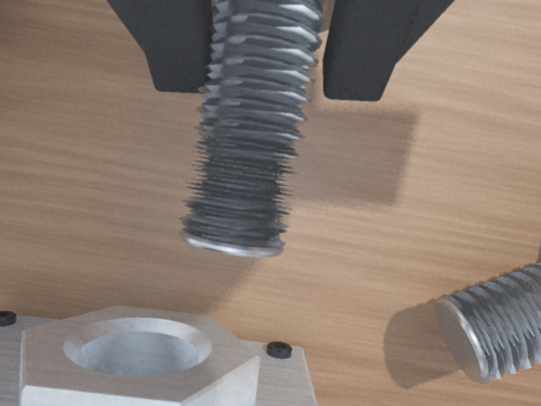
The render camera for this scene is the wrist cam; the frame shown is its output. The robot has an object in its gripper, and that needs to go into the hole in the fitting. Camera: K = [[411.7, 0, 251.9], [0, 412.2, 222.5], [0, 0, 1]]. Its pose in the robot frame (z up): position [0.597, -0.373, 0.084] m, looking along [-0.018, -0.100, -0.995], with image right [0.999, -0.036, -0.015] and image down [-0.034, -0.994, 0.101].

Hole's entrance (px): [141, 342]
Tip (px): [230, 244]
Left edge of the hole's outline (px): [79, 338]
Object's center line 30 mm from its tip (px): [265, 31]
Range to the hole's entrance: 6.6 cm
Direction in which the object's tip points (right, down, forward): [-0.16, 0.98, 0.10]
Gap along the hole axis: 15.9 mm
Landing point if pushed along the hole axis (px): [219, 350]
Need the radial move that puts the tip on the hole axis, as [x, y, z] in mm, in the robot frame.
[-11.6, 1.7, 0.3]
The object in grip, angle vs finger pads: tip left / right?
Left
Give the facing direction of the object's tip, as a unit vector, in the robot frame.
[-0.20, -0.98, 0.00]
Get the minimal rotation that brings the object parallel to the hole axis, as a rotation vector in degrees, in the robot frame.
[0, 0, 3]
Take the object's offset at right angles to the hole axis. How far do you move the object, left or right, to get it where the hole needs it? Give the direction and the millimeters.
11.6 mm left
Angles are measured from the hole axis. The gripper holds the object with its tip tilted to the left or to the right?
The tip is tilted to the left.
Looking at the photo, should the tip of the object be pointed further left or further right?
It should be pointed further right.
